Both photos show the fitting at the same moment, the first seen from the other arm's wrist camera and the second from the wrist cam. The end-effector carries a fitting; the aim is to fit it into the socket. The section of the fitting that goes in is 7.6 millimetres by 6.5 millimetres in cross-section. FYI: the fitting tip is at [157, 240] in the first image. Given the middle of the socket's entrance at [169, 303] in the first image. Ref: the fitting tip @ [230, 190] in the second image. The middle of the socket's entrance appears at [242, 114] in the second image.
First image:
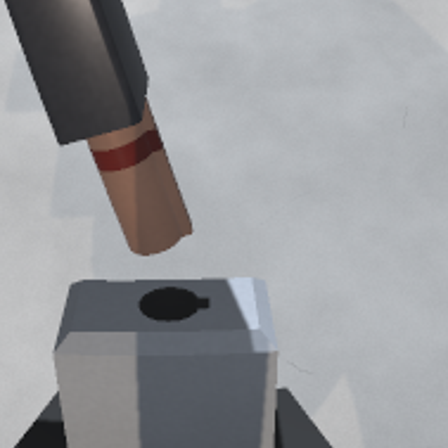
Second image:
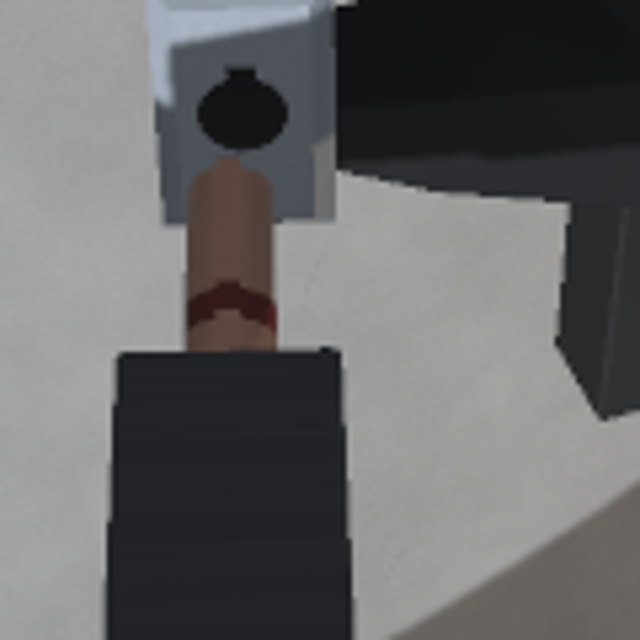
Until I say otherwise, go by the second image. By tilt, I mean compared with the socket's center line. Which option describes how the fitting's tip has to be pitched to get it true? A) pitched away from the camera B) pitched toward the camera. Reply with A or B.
A
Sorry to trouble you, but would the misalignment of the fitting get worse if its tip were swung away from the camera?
No
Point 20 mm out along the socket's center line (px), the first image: [162, 150]
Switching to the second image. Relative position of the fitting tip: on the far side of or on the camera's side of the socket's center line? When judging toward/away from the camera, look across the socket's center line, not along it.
Far side
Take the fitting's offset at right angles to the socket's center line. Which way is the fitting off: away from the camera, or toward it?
away
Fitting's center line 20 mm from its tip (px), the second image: [230, 421]
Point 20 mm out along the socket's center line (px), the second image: [244, 279]
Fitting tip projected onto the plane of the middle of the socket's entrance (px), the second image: [230, 126]
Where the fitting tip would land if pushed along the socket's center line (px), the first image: [160, 299]
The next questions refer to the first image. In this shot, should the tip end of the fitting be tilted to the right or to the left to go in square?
It should be tilted to the left.
